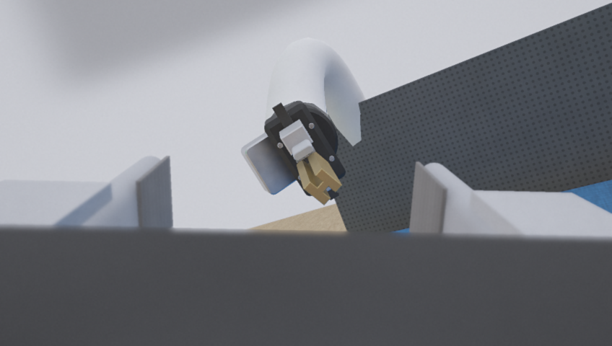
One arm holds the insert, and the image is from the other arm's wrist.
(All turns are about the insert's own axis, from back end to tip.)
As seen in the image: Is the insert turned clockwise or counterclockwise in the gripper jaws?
counterclockwise
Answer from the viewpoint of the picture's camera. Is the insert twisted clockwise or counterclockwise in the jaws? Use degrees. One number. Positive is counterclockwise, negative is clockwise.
17.7
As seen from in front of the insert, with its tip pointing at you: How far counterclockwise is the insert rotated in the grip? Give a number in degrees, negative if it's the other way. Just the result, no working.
17.7
